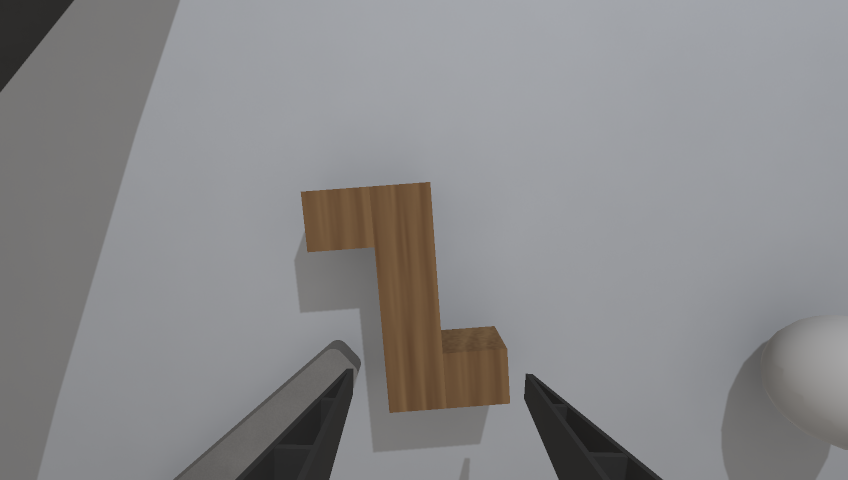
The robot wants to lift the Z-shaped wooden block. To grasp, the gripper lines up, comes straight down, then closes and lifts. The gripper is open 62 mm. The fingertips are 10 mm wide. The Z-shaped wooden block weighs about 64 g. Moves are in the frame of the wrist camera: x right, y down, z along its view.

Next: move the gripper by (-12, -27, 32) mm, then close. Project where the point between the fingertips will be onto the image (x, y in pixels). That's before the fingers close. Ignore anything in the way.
(410, 296)

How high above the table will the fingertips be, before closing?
18 mm

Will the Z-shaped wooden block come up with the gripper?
Yes.
